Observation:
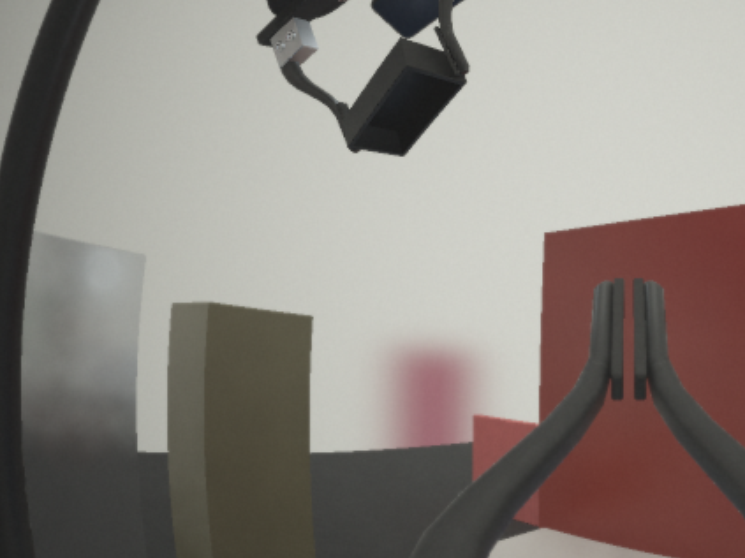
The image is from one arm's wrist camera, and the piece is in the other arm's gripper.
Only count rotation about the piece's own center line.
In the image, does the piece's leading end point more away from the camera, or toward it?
toward
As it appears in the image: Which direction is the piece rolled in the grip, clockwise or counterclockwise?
counterclockwise
